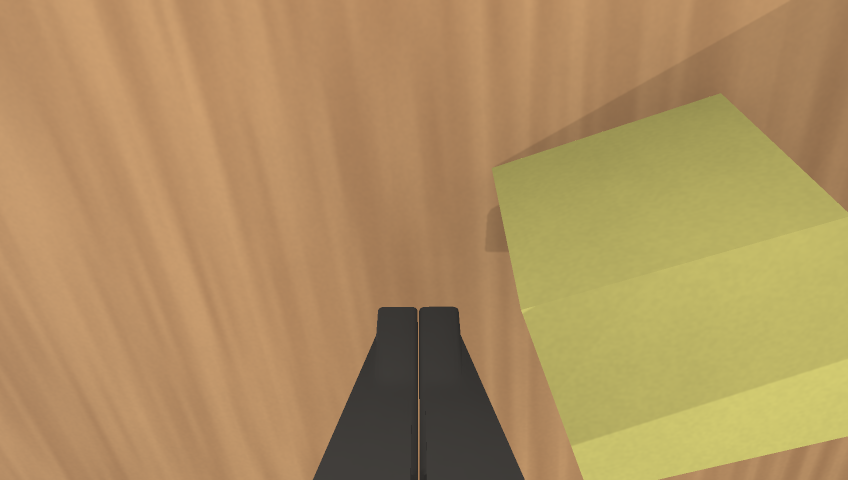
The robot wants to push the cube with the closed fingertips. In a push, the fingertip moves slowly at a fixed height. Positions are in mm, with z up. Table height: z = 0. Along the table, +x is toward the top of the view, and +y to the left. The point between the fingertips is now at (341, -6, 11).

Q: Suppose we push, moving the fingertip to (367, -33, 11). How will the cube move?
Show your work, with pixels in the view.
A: The push goes from (418, 325) to (610, 181).
In the view, it goes mostly right.
The center of mass is at (656, 288). Projected to the push's height, it's at (643, 262).
The push's line passes above the center of mass.
Pushing right, above the center of mass, turns it clockwise.
Answer: It slides, and turns clockwise by about 45° (seen from above).
